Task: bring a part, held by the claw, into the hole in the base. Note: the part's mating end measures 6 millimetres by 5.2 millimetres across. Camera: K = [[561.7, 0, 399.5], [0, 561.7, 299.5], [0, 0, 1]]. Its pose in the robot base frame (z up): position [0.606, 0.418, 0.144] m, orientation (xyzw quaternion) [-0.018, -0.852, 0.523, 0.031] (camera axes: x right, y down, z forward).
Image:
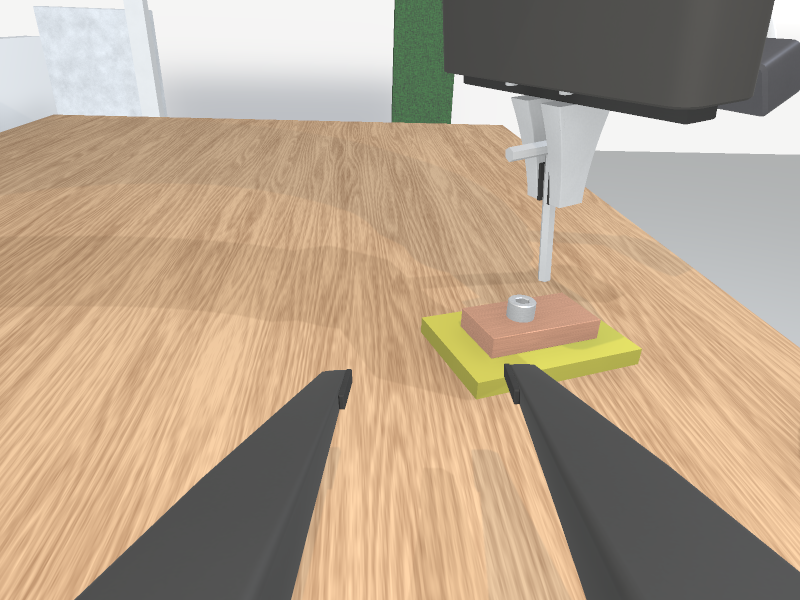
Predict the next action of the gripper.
Swing the part's upper end 5° right and 3° to the far side, pivoting on its lower end. Twist it 4° clockwise, as seen from its upper end. Shift the part 8.2 mm left and 5.8 mm to the near side. Then slide it straight in.
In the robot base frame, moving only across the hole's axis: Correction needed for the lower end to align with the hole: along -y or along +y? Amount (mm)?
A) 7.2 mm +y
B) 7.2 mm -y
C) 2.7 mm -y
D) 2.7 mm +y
D
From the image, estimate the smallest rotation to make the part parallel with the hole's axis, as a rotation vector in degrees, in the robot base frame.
[1, -6, 0]
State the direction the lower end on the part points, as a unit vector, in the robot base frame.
[-0.10, -0.02, -1.00]
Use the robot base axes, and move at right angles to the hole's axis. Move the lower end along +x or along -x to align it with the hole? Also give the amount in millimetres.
+x, 9.7 mm
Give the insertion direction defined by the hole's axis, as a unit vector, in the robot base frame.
[0.00, 0.00, -1.00]
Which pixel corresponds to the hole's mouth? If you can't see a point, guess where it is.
(522, 300)
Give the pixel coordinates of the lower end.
(543, 279)
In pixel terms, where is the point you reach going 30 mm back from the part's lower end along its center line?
(548, 218)
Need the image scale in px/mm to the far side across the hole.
0.9
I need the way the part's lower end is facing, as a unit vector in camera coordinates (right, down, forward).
[0.06, 0.88, 0.47]
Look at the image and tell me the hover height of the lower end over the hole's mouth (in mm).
9.5 mm
